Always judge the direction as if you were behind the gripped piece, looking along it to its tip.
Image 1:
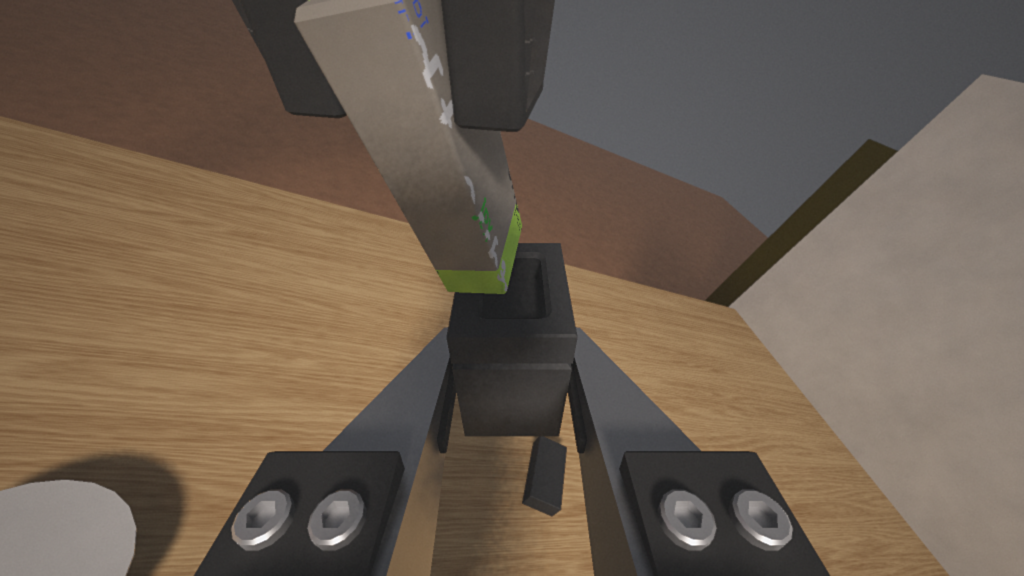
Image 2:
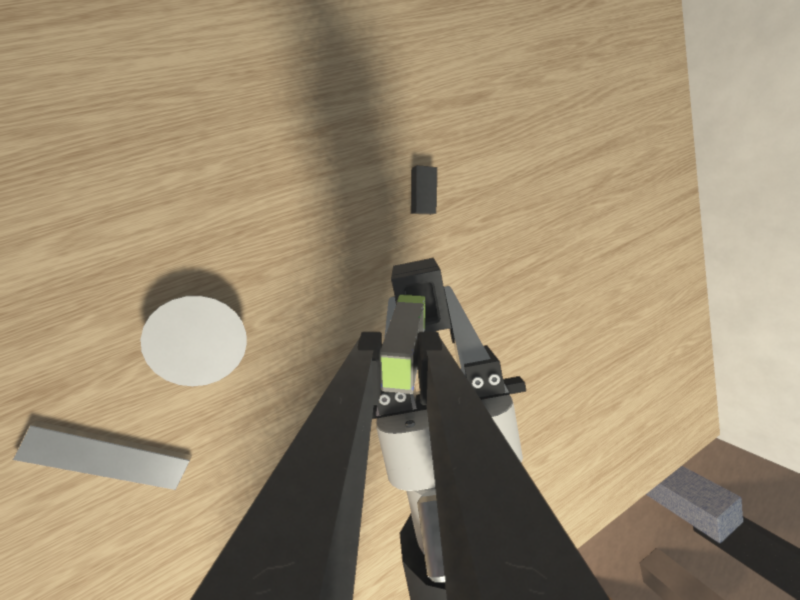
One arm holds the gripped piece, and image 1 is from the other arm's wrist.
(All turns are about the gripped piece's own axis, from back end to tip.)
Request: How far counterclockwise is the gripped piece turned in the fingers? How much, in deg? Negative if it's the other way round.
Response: +1.1
